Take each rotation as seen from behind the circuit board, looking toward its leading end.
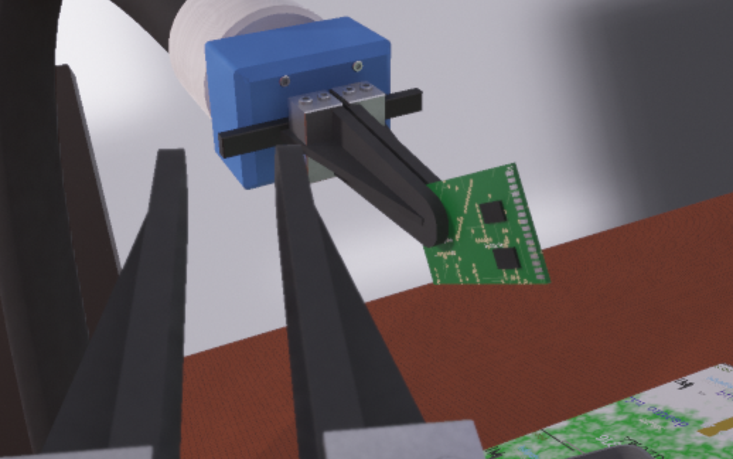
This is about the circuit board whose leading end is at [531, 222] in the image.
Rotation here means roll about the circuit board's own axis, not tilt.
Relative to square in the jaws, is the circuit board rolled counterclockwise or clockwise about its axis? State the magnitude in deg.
0°
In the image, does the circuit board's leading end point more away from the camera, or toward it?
toward
